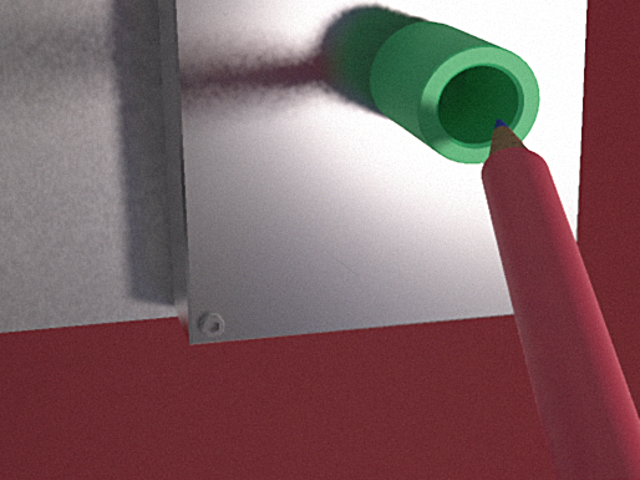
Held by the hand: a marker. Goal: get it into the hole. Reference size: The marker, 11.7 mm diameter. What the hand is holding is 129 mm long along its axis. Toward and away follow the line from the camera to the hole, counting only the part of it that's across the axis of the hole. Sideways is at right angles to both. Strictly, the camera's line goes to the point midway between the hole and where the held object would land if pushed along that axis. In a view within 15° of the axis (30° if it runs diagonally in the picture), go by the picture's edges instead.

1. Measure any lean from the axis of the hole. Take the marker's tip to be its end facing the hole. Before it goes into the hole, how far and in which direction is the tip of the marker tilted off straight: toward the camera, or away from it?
8° away from the camera
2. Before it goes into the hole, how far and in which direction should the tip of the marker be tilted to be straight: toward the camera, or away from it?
8° toward the camera
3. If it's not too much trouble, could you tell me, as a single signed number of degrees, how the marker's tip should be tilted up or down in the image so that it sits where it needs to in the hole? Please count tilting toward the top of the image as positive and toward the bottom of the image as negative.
-21°
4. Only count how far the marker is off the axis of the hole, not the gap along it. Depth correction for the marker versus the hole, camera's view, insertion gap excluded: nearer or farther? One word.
nearer
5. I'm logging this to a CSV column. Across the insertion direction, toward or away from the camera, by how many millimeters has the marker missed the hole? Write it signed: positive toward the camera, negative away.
-5.1
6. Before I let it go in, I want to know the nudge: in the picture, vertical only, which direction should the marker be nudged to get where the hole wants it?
Up
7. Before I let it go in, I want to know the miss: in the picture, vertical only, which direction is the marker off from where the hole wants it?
Down
